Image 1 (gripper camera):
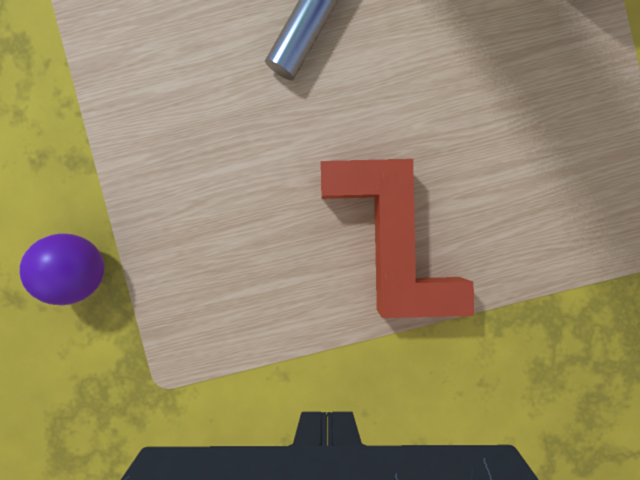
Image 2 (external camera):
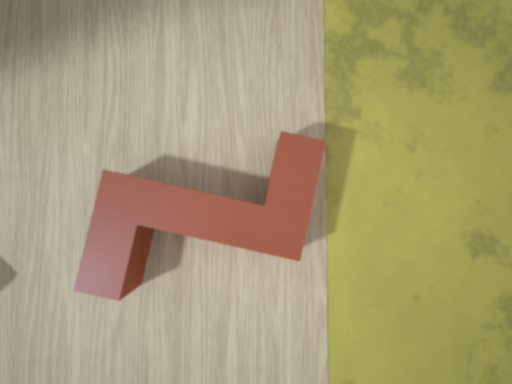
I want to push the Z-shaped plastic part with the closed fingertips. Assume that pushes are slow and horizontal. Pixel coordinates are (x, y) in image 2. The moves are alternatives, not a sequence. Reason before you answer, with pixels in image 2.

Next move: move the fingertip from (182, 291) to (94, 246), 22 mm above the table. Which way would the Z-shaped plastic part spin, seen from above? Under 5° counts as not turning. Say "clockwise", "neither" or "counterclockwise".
Center of mass: (205, 213)
Looking along the push, its line passes 47 mm left of the center of mass.
Pushing on the left turns it clockwise.
Answer: clockwise

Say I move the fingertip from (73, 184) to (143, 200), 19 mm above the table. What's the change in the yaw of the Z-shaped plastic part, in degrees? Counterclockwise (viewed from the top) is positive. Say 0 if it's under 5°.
Center of mass: (205, 213)
The line of the push goes through the center of mass.
That leaves almost no lever to turn it.
Answer: 0

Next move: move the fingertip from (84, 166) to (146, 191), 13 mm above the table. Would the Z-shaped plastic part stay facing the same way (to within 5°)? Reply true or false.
Center of mass: (205, 213)
Looking along the push, its line passes 1 mm right of the center of mass.
That leaves almost no lever to turn it.
Answer: true

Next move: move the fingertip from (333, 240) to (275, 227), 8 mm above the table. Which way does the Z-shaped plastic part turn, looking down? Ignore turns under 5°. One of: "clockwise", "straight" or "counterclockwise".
Center of mass: (205, 213)
Looking along the push, its line passes 1 mm right of the center of mass.
That leaves almost no lever to turn it.
Answer: straight

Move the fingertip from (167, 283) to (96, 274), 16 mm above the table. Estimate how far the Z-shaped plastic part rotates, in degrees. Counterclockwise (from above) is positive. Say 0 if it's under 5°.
Center of mass: (205, 213)
Looking along the push, its line passes 46 mm left of the center of mass.
Pushing on the left turns it clockwise.
Answer: -13

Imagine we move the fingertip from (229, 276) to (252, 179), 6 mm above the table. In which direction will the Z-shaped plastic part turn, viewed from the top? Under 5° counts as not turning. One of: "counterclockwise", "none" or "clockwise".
Center of mass: (205, 213)
Looking along the push, its line passes 23 mm right of the center of mass.
Pushing on the right turns it counterclockwise.
Answer: counterclockwise
